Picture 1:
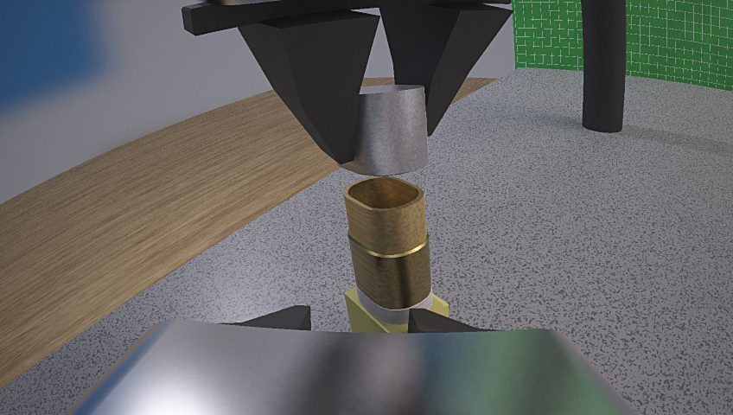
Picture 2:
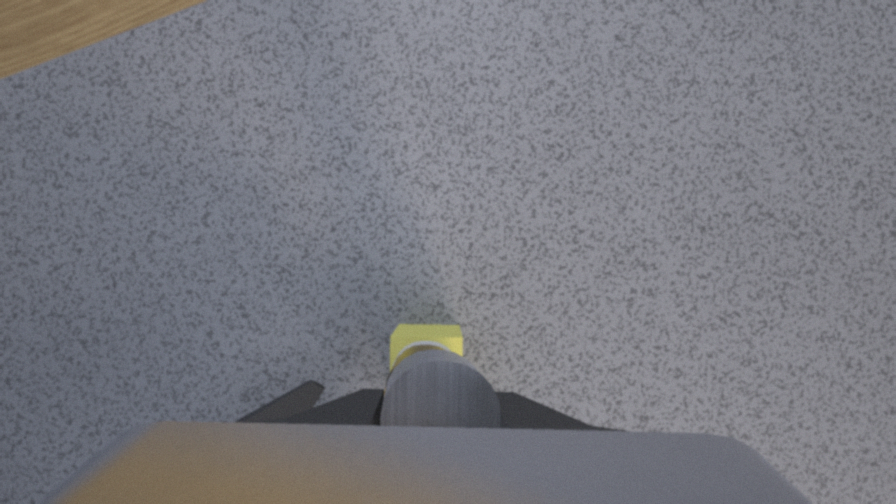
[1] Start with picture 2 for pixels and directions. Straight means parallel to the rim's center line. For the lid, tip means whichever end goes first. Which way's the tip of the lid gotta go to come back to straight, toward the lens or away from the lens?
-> Toward
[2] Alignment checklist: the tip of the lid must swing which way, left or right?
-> right
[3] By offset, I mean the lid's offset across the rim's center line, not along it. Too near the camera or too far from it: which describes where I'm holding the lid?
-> Too near the camera.
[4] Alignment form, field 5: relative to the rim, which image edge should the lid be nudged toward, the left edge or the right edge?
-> Left edge
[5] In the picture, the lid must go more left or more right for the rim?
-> More left
